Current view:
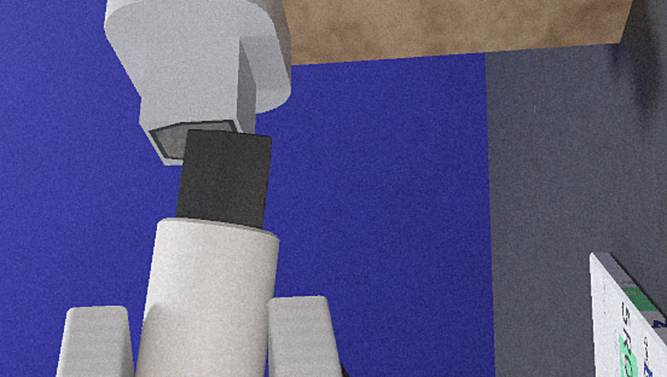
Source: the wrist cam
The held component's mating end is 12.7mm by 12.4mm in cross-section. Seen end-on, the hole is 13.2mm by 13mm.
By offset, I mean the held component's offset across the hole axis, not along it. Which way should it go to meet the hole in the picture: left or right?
Left
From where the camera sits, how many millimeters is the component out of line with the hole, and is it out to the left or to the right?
5.1 mm, to the right
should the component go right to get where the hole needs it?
no
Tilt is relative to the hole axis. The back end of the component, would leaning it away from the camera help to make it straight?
No
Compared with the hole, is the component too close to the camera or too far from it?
Too close
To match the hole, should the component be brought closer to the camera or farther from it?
Farther
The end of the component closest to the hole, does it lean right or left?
It leans right.
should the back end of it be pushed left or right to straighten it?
right
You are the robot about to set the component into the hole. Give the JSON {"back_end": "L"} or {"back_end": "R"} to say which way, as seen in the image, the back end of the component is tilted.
{"back_end": "L"}
